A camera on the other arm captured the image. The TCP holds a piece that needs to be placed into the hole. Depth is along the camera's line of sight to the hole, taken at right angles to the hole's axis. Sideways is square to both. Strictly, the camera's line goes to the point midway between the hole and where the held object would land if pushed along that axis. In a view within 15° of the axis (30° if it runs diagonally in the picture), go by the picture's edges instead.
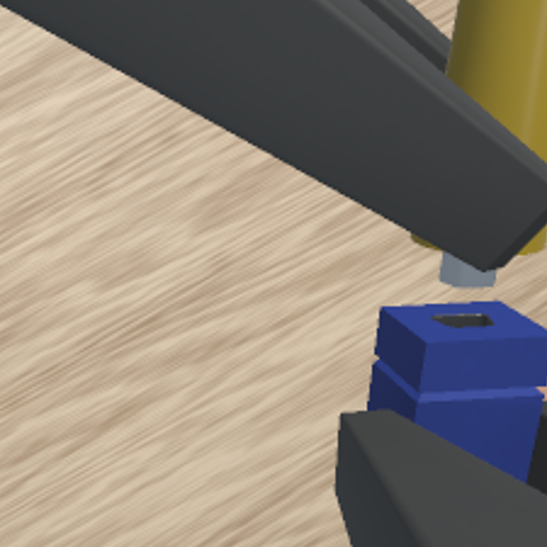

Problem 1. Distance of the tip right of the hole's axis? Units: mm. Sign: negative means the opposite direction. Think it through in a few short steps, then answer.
Tip at (469, 283), hole at (464, 320)
Gap along the axis ≈ 4.4 mm
Pushed straight in, it lands at (462, 320)
Its miss has a component of 1.9 px left
Scale that way ≈ 9.62 px/mm
Offset = 1.9 / 9.62 = 0.2 mm
=> -0.2
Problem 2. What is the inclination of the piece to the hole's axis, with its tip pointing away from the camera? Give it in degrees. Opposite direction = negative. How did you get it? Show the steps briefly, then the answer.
If it were straight, the piece would be seen about 73° from end-on
It's seen about 73° from end-on
Its rear end leans 73 - 73 = 0°
=> 0
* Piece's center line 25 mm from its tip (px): (509, 47)
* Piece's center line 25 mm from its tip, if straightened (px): (509, 47)
